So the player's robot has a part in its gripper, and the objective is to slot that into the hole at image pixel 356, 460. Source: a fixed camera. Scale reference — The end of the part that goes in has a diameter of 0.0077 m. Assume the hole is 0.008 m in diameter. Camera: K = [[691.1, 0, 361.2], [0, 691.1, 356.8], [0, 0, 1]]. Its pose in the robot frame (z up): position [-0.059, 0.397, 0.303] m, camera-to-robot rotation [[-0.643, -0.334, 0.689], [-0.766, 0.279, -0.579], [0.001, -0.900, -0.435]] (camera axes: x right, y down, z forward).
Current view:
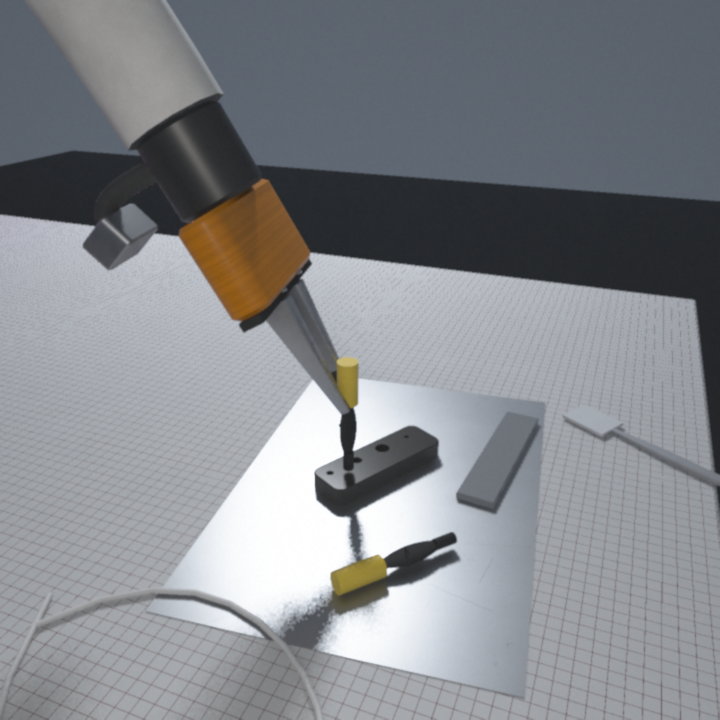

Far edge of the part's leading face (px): (348, 465)
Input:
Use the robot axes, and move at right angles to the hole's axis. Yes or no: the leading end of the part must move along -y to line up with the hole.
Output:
Yes
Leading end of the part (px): (348, 468)
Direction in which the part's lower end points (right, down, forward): [0.00, 0.90, 0.44]
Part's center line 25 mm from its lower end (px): (348, 438)
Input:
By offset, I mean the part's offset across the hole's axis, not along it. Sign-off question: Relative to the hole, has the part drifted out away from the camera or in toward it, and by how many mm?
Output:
In toward the camera, 15 mm
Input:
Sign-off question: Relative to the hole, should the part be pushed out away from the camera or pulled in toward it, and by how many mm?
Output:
Out away from the camera, 15 mm
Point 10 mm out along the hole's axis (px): (356, 448)
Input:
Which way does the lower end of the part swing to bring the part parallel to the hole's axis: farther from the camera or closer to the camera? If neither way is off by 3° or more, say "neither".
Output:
neither
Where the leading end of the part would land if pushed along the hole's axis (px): (348, 472)
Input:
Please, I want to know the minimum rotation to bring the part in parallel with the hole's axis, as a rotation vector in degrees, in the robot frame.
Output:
[0, 0, 0]
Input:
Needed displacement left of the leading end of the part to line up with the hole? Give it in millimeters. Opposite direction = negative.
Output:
-6
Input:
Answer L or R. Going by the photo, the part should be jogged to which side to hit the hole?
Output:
R
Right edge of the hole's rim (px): (362, 460)
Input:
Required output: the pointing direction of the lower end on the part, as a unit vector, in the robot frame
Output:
[0.00, 0.00, -1.00]
